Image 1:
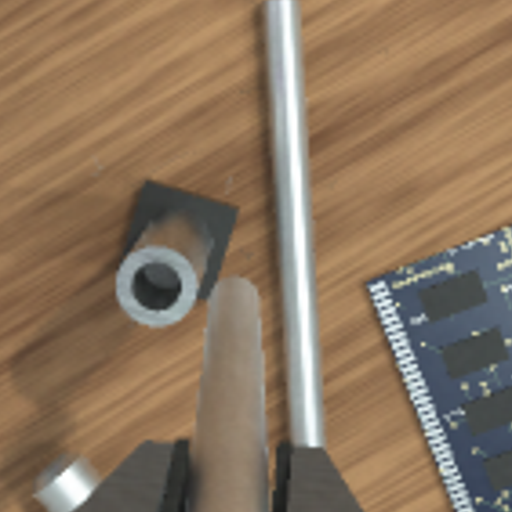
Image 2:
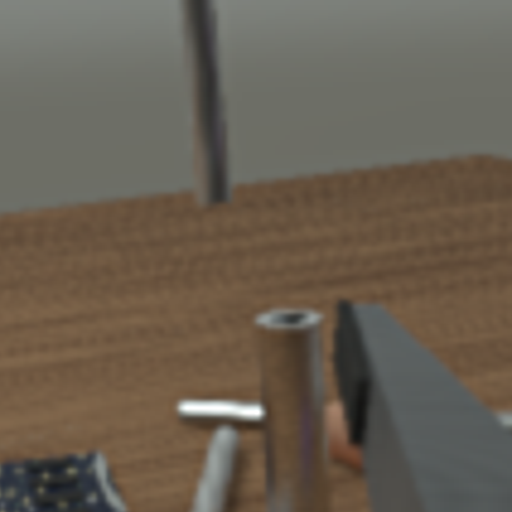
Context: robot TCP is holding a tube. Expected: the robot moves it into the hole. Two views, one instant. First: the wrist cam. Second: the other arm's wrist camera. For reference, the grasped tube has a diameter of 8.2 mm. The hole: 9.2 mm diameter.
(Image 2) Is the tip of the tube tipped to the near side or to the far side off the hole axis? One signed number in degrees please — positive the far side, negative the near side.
0
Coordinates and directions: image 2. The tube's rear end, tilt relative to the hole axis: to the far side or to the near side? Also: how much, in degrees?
0°
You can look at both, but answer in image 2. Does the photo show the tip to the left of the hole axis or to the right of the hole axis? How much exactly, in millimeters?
Left, 15.4 mm
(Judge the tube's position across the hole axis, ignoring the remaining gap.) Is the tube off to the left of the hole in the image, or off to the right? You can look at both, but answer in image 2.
It's off to the left.
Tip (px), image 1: (234, 300)
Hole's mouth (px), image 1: (156, 286)
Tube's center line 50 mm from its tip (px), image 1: (232, 368)
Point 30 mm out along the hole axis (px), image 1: (141, 317)
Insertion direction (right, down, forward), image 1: [0.02, -0.21, 0.98]
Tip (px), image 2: (214, 201)
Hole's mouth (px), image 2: (288, 318)
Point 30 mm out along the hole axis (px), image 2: (282, 190)
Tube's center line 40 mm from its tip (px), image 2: (199, 26)
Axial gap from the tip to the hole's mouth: 28.4 mm
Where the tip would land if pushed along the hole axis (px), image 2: (222, 322)
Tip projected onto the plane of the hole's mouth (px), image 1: (239, 272)
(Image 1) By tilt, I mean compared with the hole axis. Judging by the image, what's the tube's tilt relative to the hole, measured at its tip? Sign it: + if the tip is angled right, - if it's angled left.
-2°
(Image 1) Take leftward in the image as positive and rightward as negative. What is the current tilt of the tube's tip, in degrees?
2°
